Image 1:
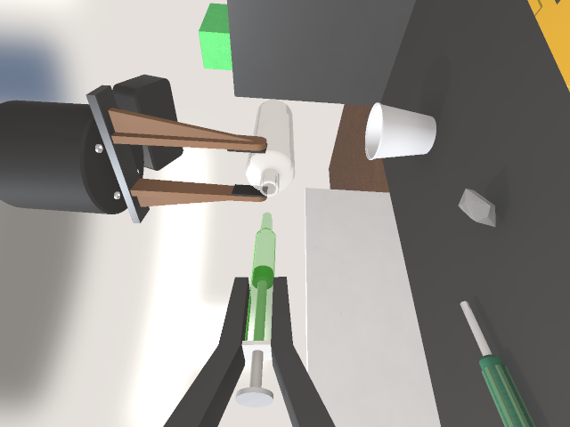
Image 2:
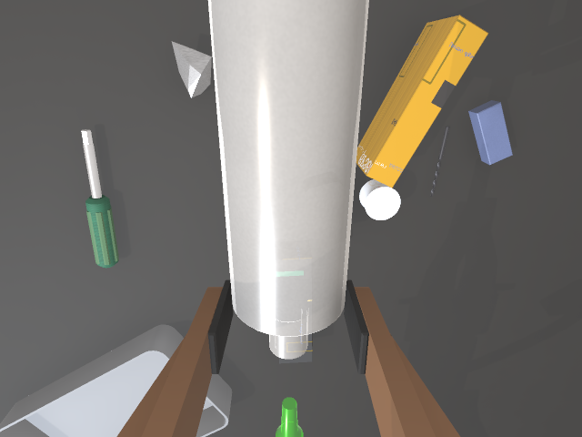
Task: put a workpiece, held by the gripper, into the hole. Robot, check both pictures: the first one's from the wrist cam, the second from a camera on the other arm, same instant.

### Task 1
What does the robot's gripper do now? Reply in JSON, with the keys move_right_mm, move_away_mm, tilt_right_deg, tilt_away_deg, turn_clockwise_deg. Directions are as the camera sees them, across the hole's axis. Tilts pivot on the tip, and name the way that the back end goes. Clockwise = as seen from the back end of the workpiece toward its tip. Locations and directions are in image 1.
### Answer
{"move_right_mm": 0.0, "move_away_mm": 0.3, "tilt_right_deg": 0, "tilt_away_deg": 0, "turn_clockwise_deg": 0}
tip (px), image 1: [267, 215]
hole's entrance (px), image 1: [269, 189]
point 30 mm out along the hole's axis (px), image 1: [266, 222]
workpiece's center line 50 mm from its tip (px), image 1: [261, 294]
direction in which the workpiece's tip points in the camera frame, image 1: [0.00, -0.64, 0.77]
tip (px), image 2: [289, 403]
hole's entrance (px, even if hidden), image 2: [288, 345]
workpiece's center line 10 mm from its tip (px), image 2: [289, 423]
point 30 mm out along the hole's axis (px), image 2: [288, 413]
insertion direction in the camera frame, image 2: [0.00, -0.91, -0.42]
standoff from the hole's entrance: 25.1 mm
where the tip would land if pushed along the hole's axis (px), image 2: [289, 345]
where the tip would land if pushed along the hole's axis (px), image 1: [269, 188]
